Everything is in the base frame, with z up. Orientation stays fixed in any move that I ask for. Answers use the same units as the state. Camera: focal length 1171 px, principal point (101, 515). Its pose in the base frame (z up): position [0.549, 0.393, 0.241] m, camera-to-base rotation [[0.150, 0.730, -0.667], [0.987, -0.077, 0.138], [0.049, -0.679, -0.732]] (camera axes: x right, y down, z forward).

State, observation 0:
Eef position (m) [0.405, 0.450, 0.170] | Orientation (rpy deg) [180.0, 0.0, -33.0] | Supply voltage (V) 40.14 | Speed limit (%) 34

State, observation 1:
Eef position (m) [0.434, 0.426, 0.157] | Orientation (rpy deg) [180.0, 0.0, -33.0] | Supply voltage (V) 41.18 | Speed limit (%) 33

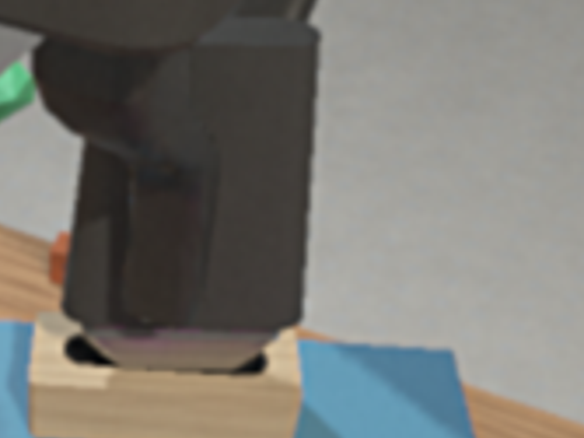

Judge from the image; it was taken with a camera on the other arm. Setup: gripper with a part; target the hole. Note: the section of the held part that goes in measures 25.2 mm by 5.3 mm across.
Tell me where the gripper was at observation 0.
[0.405, 0.450, 0.170]
